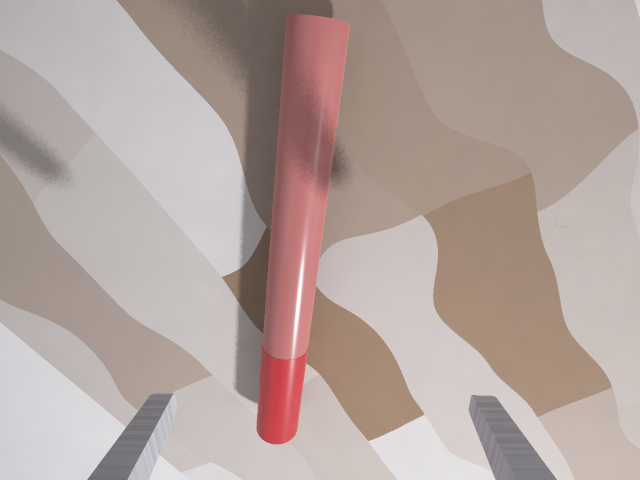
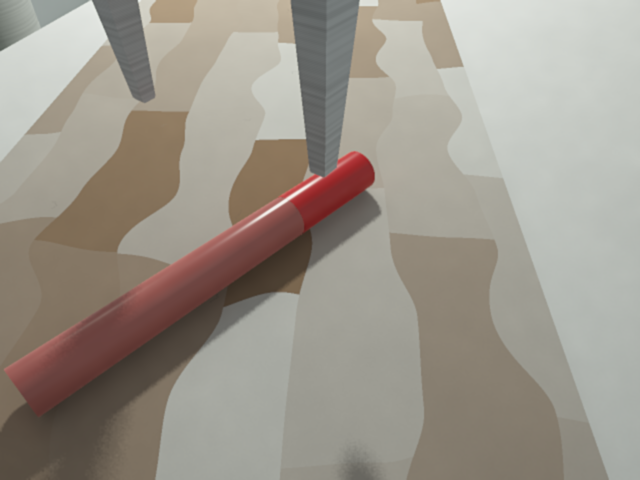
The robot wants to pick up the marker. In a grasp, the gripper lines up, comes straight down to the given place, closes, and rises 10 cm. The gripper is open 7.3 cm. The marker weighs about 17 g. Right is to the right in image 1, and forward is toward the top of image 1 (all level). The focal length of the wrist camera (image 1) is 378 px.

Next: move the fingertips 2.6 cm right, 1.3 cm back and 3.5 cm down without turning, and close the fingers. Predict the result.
A finger hits the marker on the way in.

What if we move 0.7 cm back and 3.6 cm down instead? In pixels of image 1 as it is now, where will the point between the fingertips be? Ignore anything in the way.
(322, 334)

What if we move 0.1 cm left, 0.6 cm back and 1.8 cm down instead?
(319, 369)

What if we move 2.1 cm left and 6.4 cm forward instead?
(209, 134)

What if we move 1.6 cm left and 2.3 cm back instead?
(265, 463)

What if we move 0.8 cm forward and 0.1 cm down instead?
(322, 372)

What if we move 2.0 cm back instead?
(322, 456)

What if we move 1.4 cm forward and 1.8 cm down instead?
(322, 310)
